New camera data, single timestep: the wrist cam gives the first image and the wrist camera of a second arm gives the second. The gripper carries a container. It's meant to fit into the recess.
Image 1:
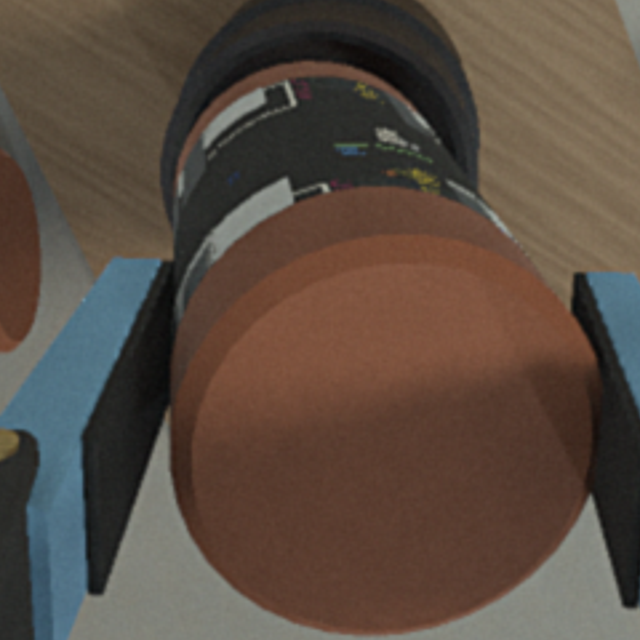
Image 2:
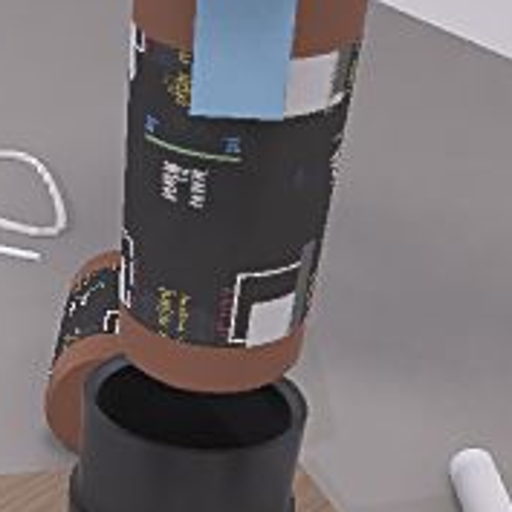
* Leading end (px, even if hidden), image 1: (309, 190)
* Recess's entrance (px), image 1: (319, 178)
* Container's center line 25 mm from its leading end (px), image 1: (326, 241)
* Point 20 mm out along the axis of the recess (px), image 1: (313, 212)
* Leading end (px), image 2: (208, 344)
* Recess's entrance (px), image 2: (194, 395)
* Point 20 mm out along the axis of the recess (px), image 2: (206, 316)
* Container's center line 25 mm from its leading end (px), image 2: (220, 244)
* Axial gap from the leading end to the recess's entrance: 12.9 mm
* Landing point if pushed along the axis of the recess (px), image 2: (201, 394)
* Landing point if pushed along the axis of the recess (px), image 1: (314, 170)
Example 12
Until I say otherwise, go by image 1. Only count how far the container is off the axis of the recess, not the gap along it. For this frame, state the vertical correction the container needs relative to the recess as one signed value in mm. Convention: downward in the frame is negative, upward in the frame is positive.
-1.5 mm
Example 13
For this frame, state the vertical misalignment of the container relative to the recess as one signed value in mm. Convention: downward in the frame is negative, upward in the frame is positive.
+1.5 mm
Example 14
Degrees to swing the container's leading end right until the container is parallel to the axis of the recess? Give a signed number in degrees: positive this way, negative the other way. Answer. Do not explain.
8.5
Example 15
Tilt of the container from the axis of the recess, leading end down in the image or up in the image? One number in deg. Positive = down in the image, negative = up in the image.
-1.3
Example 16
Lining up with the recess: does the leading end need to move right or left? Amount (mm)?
Right, 0.9 mm
